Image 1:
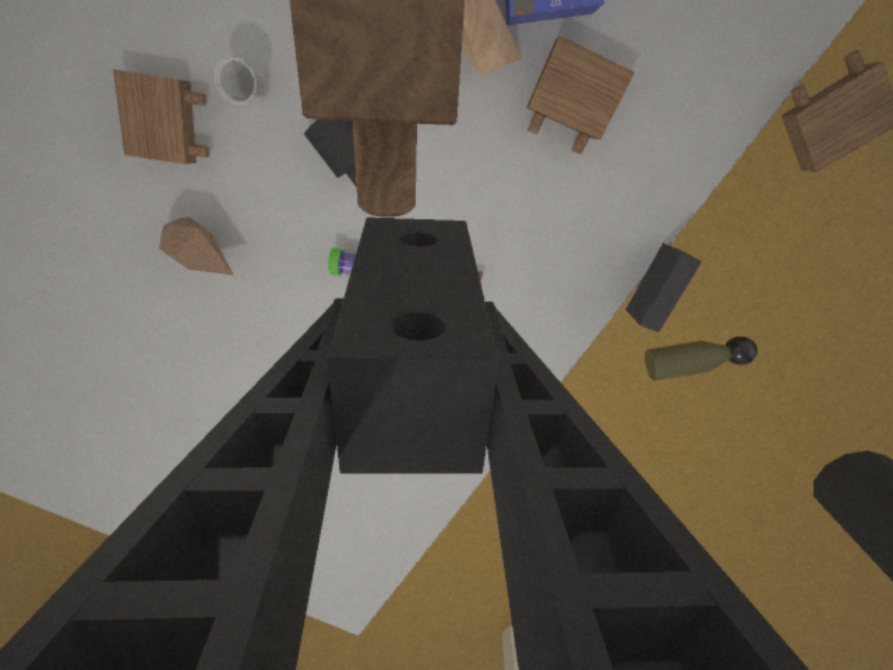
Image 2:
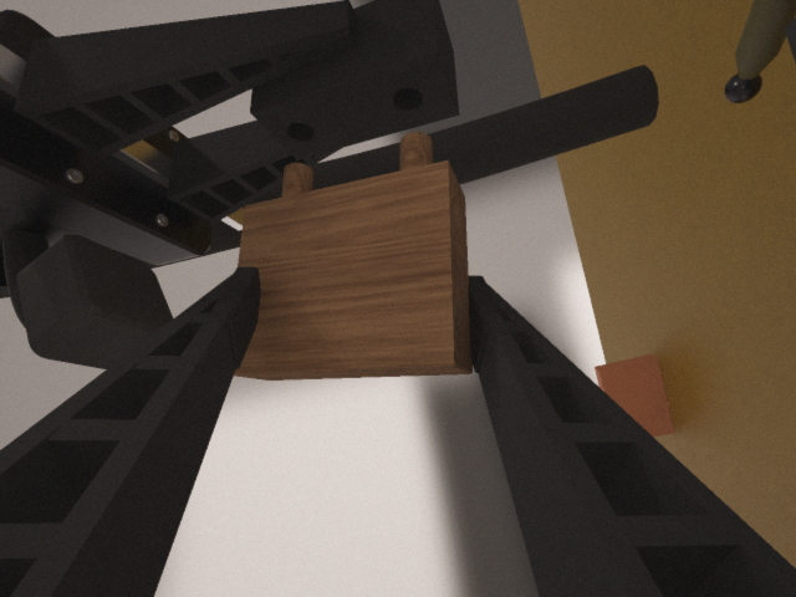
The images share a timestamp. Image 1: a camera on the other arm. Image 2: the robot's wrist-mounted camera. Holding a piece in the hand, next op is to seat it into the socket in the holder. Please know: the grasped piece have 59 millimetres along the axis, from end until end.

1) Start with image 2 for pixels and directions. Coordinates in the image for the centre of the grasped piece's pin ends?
(354, 156)
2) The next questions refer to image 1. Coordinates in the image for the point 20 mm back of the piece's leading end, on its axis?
(388, 35)
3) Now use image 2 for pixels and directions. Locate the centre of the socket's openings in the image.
(351, 118)
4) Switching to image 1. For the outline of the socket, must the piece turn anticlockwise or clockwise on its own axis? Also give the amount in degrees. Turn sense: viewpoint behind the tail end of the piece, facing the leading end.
Clockwise, 1 degree
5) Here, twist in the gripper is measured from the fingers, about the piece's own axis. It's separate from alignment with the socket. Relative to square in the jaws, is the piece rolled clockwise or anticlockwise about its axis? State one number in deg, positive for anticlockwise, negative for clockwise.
27
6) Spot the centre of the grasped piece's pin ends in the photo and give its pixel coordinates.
(390, 170)
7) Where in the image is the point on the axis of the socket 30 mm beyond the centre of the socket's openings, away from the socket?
(422, 100)
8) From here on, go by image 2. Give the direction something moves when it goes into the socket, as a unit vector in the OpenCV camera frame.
[-0.03, -0.96, 0.30]
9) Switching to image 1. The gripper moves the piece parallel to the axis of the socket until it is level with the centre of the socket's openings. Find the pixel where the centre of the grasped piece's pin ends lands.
(391, 264)
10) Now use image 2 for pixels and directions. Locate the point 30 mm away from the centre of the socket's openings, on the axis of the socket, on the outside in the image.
(351, 206)
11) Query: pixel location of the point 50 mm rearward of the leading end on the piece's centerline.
(346, 335)
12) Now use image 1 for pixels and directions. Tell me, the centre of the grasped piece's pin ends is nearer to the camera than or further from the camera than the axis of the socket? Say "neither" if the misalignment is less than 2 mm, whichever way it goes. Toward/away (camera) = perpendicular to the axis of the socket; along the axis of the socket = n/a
Further
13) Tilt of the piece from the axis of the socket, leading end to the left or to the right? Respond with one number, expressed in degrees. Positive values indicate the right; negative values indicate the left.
0
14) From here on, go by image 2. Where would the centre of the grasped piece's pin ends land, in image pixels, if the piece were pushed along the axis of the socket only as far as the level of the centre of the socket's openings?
(354, 102)
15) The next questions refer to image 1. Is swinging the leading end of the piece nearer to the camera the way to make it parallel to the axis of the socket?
Yes
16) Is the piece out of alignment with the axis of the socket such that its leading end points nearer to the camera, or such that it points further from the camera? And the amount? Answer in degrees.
Further, 2 degrees
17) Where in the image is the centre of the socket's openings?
(419, 273)
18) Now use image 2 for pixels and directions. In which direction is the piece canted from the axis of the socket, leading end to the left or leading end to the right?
Right
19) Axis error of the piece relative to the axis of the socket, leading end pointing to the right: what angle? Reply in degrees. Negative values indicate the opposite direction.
2
